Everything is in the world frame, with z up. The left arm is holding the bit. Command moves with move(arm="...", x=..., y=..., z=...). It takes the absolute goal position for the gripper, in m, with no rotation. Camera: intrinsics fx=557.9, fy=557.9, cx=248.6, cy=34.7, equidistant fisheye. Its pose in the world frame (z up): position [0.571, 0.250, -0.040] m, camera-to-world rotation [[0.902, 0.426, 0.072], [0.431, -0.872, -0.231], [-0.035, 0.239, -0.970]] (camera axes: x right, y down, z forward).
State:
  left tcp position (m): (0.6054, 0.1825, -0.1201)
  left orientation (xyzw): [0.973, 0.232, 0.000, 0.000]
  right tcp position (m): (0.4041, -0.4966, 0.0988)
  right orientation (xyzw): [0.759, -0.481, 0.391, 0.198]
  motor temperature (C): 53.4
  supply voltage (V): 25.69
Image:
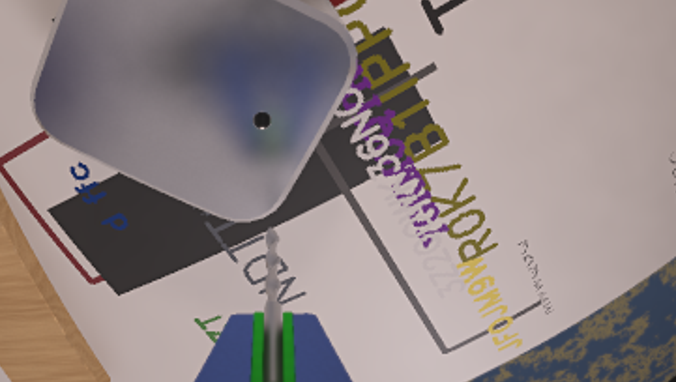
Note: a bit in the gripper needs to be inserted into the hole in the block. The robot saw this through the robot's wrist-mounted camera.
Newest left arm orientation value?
[0.973, 0.232, 0.000, 0.000]
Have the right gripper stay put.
move(arm="right", x=0.4041, y=-0.4966, z=0.0988)
